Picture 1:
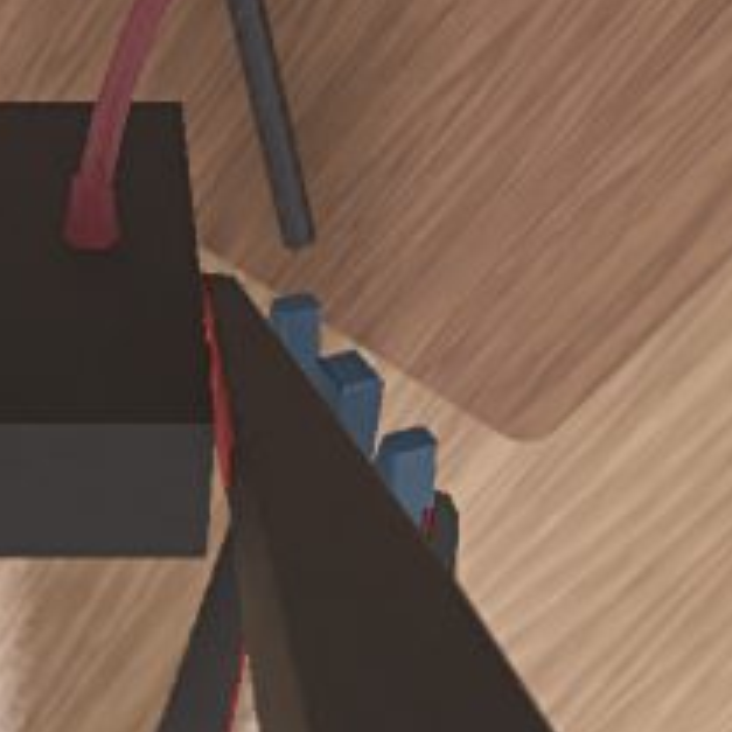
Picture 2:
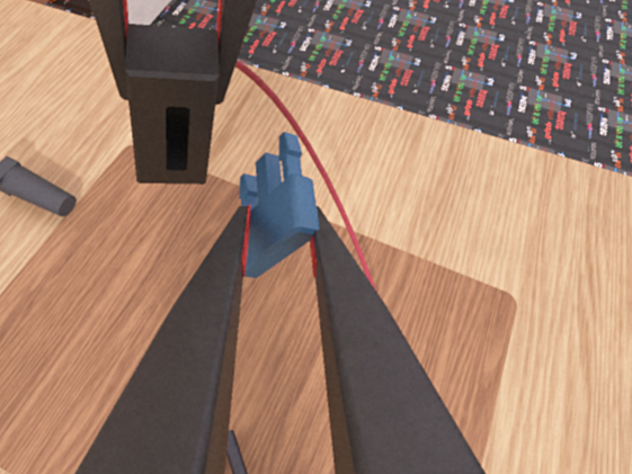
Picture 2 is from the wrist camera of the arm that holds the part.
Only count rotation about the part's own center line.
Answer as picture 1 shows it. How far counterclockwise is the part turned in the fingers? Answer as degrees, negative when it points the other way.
31

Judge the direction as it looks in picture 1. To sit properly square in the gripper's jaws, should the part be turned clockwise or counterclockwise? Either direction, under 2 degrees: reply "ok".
clockwise

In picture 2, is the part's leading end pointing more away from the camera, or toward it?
away

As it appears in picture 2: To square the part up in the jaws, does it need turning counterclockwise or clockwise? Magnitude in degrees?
31 degrees counterclockwise

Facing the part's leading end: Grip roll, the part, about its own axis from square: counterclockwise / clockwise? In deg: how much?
31 degrees counterclockwise
